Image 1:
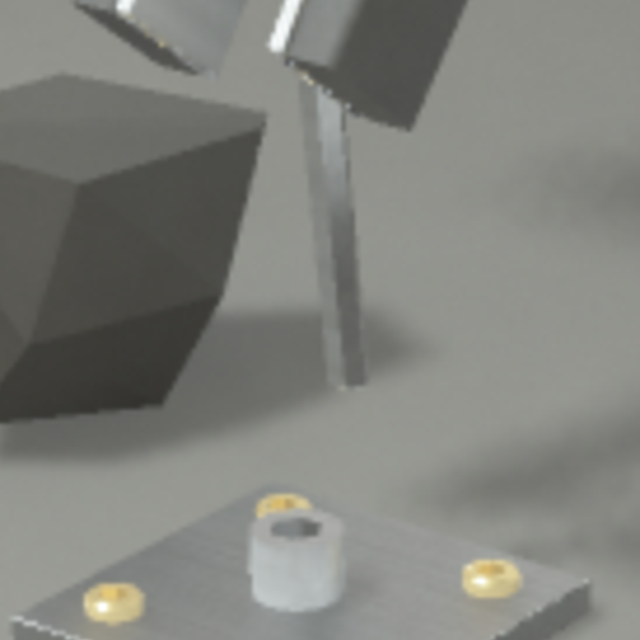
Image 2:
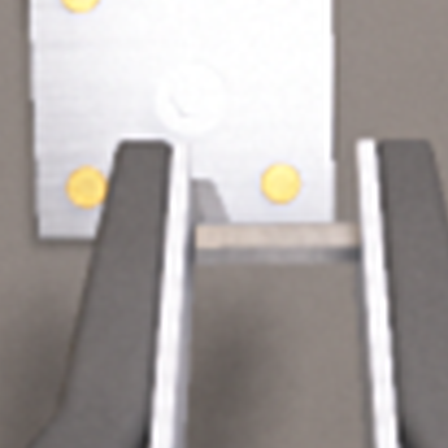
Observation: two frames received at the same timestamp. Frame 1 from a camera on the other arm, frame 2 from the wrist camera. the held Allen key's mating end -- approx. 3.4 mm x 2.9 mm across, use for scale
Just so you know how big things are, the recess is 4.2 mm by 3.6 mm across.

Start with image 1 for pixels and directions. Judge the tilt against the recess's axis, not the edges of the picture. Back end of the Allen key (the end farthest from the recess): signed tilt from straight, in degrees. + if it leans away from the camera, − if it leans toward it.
3°
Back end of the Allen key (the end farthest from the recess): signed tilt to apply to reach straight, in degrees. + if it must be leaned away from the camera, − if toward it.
-3°
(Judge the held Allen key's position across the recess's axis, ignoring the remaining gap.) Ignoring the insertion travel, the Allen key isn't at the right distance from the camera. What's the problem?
It's too far from the camera.
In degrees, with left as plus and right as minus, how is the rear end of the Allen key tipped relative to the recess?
+4°
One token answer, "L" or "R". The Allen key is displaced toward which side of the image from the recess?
R
